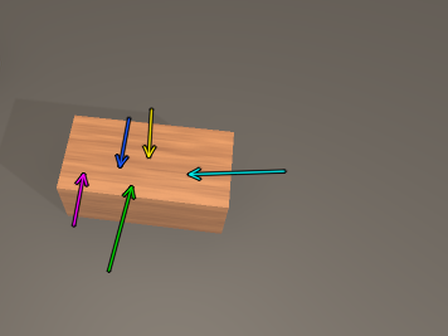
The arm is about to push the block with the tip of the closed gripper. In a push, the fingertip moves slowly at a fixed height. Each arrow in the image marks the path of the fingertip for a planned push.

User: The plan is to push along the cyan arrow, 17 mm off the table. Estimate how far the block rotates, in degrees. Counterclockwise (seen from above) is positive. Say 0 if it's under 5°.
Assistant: 0
